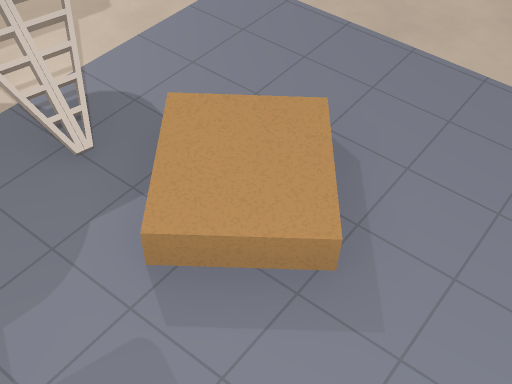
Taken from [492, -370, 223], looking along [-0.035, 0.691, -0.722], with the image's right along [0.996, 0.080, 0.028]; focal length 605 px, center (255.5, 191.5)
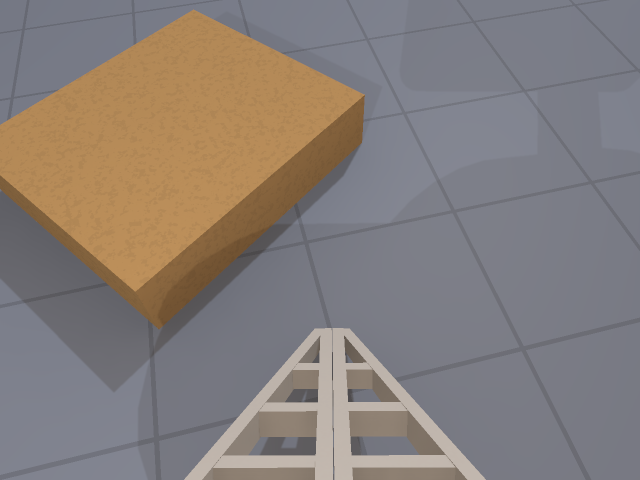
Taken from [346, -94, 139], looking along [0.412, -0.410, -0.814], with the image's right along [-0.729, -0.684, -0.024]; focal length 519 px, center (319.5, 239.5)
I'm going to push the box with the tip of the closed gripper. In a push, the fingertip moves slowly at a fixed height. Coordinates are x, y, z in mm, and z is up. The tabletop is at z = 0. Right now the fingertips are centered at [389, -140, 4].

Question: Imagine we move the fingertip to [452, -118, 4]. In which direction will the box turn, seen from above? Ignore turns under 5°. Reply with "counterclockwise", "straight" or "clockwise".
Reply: clockwise
